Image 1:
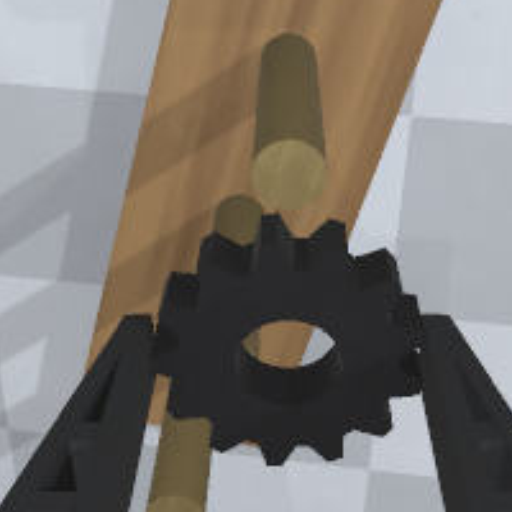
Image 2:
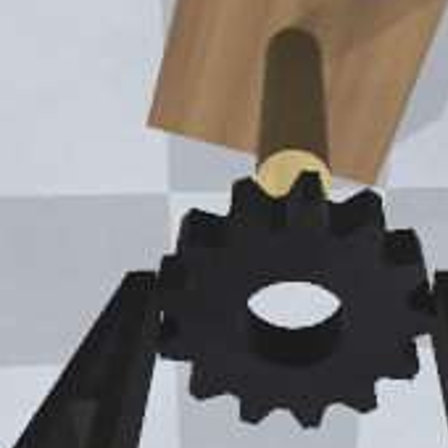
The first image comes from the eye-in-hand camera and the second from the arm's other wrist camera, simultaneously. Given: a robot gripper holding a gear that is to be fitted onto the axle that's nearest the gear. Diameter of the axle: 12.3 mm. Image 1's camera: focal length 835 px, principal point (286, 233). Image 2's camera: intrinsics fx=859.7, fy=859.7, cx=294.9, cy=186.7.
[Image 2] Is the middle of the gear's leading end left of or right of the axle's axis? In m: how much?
right, 0.0002 m

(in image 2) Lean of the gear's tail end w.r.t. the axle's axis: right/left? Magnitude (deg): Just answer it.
0°

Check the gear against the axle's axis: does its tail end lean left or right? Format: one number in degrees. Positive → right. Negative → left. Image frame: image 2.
0

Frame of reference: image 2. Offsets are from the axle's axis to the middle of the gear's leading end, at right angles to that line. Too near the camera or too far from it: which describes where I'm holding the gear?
Too near the camera.

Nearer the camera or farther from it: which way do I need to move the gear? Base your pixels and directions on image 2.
Farther from it.
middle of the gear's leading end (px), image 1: (288, 328)
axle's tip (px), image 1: (289, 175)
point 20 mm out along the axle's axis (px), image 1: (289, 238)
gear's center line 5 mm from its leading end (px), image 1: (288, 352)
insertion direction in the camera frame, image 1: [0.00, -0.50, 0.87]
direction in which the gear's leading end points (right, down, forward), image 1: [0.00, -0.49, 0.87]
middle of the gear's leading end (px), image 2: (293, 287)
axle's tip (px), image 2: (292, 184)
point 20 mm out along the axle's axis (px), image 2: (292, 254)
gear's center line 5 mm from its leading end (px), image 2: (293, 312)
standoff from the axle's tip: 0.0344 m
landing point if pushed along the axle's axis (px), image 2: (294, 157)
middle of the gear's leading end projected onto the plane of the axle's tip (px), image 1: (288, 202)
